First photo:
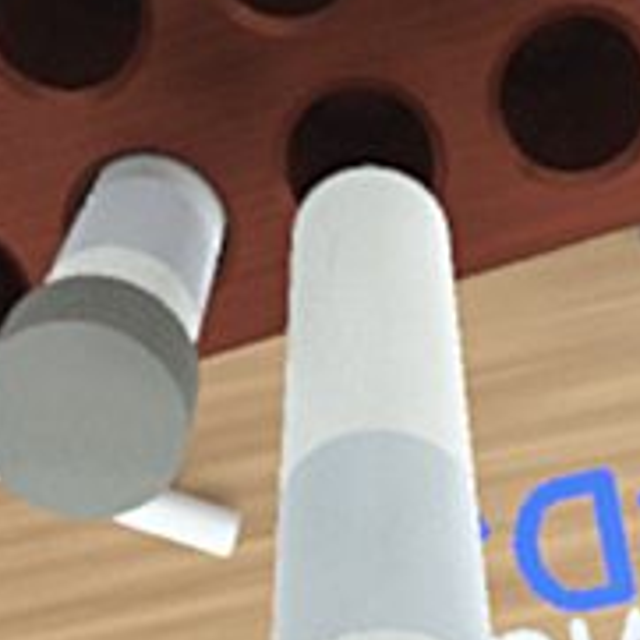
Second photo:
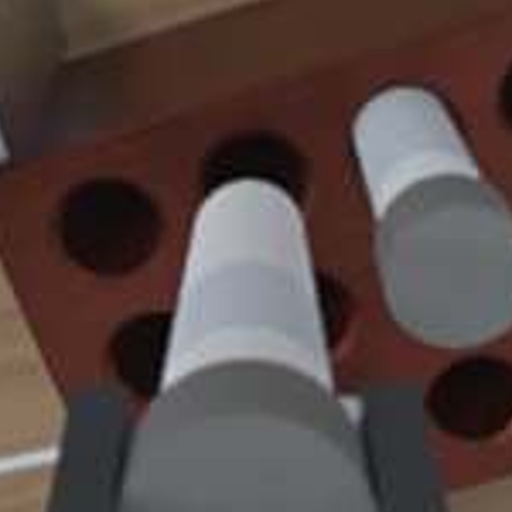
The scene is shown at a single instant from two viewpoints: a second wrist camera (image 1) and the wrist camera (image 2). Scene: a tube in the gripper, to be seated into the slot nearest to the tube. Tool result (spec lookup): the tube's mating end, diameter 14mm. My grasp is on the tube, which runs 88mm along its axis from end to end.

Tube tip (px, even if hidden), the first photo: [370, 236]
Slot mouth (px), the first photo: [359, 168]
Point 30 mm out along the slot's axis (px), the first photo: [358, 261]
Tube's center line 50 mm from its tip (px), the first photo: [379, 569]
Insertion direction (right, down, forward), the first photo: [-0.04, -0.53, 0.85]
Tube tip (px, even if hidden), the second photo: [249, 232]
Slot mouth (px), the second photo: [255, 187]
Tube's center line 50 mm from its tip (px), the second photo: [247, 352]
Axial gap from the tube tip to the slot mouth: 20.1 mm
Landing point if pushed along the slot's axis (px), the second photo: [248, 181]
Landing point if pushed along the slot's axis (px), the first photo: [370, 177]
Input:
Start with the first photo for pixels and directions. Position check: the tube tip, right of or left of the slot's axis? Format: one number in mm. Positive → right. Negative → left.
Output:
+1.1
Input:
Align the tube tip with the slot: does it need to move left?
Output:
Yes
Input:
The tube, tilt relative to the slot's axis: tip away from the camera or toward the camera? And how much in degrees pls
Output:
Toward, 9 deg
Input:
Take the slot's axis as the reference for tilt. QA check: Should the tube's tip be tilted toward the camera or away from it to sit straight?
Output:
The tip should be tilted 9° away from the camera.
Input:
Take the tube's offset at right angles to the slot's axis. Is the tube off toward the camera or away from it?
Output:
away
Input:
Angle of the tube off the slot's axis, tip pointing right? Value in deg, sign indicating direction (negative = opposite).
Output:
-1
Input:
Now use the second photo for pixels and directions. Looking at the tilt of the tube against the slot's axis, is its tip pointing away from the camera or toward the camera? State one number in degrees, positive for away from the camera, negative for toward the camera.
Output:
+9
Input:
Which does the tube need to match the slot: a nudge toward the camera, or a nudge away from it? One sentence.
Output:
It needs a nudge away from the camera.
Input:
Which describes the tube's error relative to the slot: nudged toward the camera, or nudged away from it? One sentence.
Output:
It's nudged toward the camera.
